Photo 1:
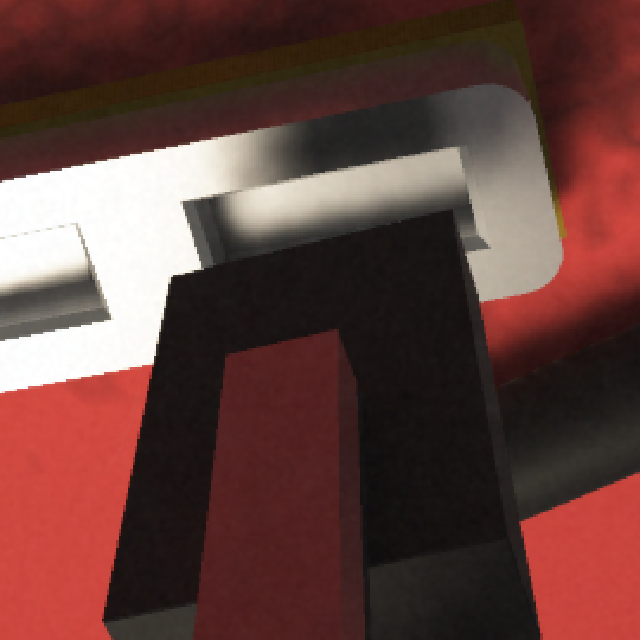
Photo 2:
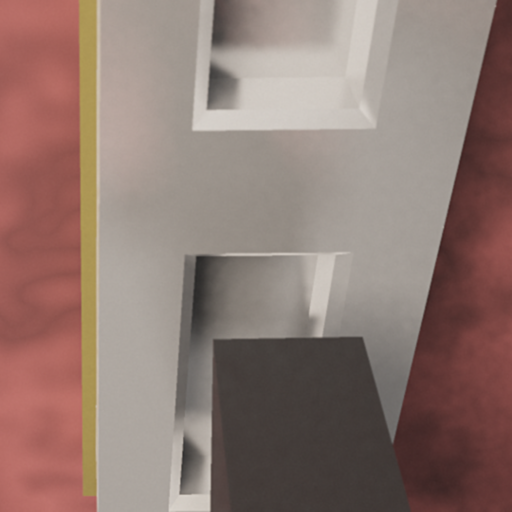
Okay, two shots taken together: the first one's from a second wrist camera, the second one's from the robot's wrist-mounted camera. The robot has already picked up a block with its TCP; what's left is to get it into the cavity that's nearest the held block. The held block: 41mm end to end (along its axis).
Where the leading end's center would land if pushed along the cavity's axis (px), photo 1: (325, 222)

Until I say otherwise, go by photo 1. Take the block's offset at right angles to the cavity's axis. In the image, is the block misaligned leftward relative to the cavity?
Yes

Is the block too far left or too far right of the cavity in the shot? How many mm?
Left, 1.5 mm
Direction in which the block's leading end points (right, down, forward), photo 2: [0.04, -0.55, 0.83]

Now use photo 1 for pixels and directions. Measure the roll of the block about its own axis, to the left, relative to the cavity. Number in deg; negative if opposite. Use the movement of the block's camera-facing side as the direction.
+3

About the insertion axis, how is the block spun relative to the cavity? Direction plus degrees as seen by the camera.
CCW 3°

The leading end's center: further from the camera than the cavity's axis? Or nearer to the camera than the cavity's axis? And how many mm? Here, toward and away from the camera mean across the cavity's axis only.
Nearer, 0.4 mm
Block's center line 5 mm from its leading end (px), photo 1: (324, 314)
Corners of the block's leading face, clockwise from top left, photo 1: (170, 275), (451, 207), (477, 292), (204, 355)
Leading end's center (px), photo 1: (324, 283)
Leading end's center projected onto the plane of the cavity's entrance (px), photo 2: (260, 385)
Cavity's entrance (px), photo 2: (252, 394)
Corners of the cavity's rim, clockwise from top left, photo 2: (197, 264), (338, 263), (298, 502), (180, 504)

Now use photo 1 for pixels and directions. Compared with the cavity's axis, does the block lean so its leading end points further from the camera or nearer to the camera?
Nearer

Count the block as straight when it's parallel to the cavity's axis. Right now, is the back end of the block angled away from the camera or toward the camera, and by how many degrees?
Away from the camera, 2 degrees
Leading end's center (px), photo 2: (277, 469)
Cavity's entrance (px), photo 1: (336, 224)

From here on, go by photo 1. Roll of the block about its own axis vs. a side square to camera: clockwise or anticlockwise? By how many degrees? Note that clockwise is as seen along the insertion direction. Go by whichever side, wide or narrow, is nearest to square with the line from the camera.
Anticlockwise, 17 degrees

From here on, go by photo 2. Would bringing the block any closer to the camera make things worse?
Yes
